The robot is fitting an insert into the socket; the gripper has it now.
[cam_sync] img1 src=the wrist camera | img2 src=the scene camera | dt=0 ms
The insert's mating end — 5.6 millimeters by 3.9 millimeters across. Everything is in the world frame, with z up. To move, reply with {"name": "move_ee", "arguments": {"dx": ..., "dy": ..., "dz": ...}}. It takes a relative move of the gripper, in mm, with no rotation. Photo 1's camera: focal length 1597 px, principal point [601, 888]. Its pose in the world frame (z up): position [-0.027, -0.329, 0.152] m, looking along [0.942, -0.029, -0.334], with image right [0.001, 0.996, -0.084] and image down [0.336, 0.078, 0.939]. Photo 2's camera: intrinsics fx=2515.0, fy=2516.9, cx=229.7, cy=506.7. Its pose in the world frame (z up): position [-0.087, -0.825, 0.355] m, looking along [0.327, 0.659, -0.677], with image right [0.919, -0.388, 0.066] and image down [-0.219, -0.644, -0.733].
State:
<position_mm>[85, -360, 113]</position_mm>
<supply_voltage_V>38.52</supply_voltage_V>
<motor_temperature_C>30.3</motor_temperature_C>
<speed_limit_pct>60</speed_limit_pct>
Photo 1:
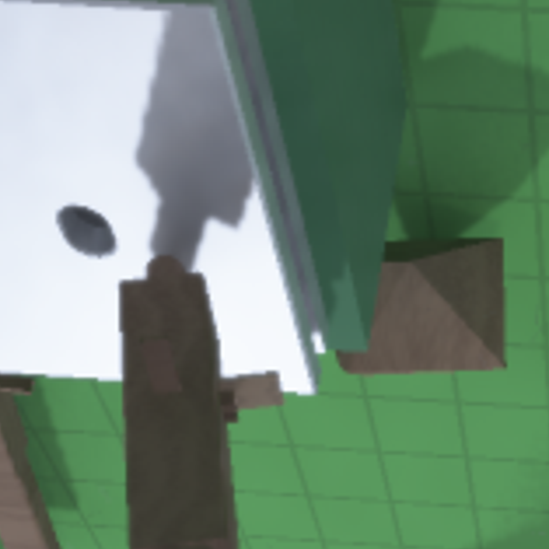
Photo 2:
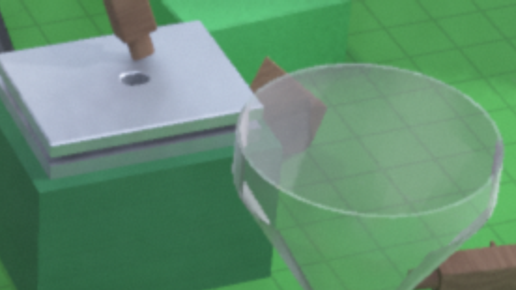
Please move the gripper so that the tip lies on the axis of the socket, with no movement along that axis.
{"name": "move_ee", "arguments": {"dx": -5, "dy": -7, "dz": 0}}

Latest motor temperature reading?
30.3 C
